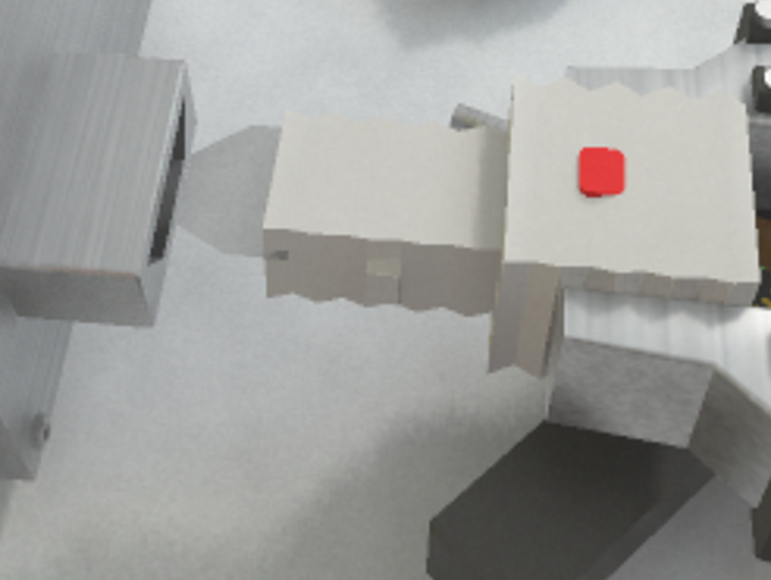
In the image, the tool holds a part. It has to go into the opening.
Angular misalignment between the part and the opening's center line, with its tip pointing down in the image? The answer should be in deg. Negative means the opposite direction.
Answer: -0.5
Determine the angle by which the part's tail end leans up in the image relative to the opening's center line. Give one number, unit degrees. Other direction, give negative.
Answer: -0.5
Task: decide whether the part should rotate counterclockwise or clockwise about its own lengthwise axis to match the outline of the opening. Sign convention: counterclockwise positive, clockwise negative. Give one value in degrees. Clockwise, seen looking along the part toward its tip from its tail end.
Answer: 6.9
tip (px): (184, 194)
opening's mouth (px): (170, 192)
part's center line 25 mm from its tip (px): (369, 211)
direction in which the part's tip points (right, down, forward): [-0.99, -0.09, 0.05]
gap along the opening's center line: 2.3 mm
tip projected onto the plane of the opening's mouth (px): (167, 193)
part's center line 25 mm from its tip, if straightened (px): (369, 209)
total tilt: 0.9°
